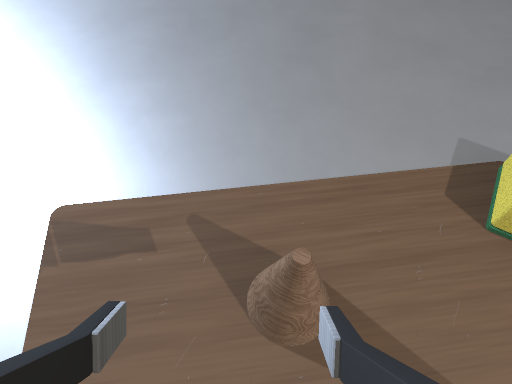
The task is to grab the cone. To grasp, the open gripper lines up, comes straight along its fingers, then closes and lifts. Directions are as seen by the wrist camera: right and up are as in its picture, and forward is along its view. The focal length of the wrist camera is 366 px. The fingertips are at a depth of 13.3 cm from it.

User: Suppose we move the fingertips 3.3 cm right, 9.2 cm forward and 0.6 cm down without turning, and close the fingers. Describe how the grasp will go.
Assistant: It's held firmly, and lifts cleanly.

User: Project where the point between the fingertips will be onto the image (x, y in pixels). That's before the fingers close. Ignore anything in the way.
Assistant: (290, 278)

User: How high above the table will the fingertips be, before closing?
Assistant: 2.4 cm

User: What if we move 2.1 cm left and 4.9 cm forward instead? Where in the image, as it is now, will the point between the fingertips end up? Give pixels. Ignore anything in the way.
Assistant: (190, 285)

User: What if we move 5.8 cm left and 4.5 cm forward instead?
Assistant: (113, 287)

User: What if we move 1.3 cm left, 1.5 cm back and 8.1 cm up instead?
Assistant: (180, 87)

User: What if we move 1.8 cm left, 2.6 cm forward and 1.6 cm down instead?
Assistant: (187, 335)

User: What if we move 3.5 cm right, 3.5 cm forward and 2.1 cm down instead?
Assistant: (306, 339)

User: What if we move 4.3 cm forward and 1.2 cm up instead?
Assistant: (231, 264)

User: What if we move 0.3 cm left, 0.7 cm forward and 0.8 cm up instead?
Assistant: (218, 294)
